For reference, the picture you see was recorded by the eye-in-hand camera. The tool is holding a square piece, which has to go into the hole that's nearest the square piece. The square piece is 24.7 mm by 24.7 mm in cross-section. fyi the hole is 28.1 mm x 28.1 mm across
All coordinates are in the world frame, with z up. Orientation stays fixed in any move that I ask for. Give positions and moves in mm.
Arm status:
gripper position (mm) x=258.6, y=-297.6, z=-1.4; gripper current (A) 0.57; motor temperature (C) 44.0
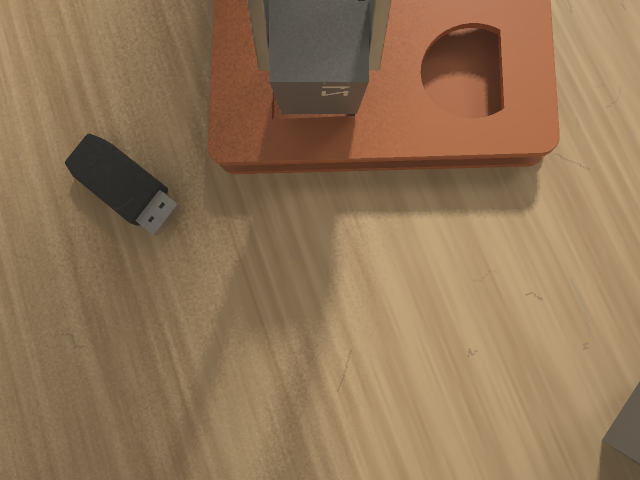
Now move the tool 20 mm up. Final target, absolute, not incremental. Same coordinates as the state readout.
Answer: x=258.6, y=-297.6, z=18.6
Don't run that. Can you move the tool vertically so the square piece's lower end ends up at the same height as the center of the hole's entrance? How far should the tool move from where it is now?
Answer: x=0.0, y=0.0, z=-5.6
